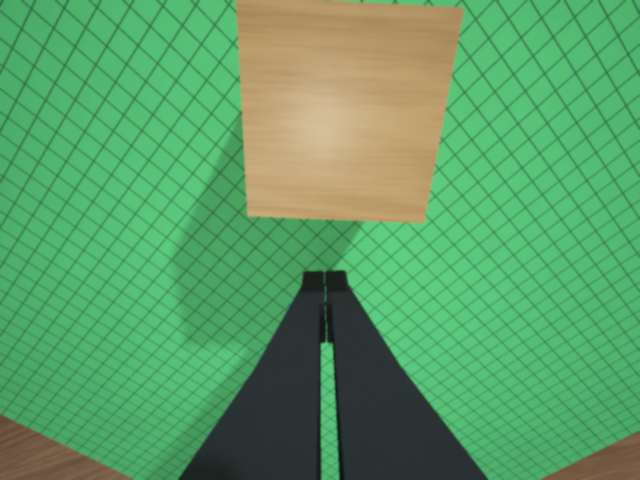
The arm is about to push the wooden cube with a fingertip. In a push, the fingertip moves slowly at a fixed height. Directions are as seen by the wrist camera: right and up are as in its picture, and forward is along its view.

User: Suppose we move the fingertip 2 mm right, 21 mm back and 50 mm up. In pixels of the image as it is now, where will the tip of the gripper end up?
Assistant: (332, 169)

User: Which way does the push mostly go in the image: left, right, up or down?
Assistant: up

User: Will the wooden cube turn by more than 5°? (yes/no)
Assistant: no

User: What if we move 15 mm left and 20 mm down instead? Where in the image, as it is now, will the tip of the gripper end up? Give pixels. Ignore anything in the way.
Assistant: (291, 332)

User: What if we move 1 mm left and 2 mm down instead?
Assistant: (322, 292)

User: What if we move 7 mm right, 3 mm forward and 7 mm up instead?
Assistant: (340, 273)
